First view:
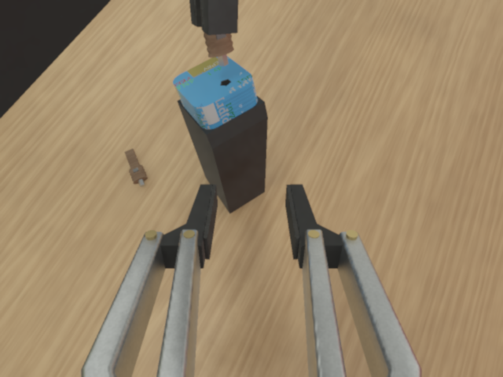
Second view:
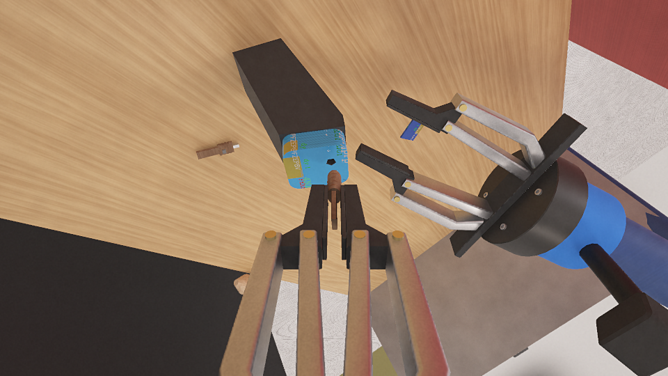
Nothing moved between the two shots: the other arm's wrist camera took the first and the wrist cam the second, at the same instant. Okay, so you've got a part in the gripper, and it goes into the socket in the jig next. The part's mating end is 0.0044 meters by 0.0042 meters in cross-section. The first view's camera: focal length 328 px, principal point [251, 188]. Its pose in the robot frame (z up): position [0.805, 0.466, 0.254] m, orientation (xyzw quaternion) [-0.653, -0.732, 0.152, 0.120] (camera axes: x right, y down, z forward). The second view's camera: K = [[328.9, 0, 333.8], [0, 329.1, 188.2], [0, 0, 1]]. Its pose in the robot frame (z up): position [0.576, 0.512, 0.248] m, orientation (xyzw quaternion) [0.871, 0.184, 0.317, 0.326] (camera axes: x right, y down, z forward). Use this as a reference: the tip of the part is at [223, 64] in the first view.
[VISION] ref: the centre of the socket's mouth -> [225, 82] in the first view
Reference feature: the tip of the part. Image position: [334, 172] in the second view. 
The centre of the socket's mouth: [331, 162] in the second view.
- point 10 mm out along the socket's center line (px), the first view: [219, 64]
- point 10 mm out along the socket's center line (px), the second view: [333, 175]
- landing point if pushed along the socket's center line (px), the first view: [228, 81]
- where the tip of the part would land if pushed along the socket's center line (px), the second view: [332, 160]

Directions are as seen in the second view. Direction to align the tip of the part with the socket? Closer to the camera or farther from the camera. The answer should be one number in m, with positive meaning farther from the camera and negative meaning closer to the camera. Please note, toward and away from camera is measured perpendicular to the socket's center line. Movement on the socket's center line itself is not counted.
0.0014

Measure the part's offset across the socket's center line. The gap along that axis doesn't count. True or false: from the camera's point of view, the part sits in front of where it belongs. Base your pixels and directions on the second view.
True
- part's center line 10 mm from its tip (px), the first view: [219, 42]
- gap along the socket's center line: 0.0094 m

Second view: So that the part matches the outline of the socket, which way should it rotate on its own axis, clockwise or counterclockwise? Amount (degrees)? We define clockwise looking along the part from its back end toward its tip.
Hard to tell from this view: somewhere between 16 degrees clockwise and 15 degrees counterclockwise. I'd look again from closer, or from another side.

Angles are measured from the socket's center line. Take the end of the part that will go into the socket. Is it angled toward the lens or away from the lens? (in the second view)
Away from the lens

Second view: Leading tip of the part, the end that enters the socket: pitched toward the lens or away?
Away

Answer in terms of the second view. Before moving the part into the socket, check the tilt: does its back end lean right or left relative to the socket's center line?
left

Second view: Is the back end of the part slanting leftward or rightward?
It slants leftward.
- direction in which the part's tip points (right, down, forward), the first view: [0.15, 0.73, 0.67]
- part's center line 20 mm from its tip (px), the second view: [334, 198]

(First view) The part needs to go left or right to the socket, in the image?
Left

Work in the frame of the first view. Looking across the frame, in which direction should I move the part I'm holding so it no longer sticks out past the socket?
To the left.
